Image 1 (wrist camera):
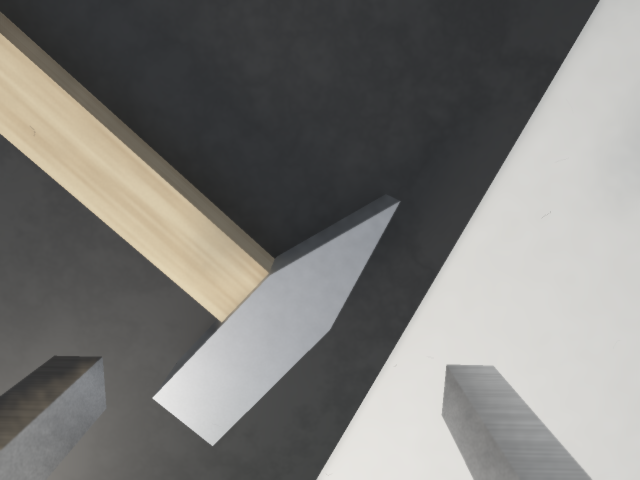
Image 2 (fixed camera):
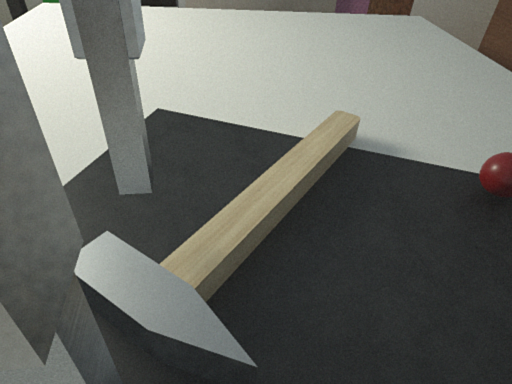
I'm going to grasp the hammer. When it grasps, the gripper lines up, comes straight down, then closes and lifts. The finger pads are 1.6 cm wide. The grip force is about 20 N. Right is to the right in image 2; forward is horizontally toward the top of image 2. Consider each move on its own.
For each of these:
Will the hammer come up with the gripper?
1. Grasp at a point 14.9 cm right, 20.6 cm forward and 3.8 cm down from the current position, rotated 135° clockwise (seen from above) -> No.
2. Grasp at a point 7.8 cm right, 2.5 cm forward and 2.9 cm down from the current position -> No.
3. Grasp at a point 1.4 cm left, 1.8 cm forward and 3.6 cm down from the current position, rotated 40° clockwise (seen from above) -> Yes.
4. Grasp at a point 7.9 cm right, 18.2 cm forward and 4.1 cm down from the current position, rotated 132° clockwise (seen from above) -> No.
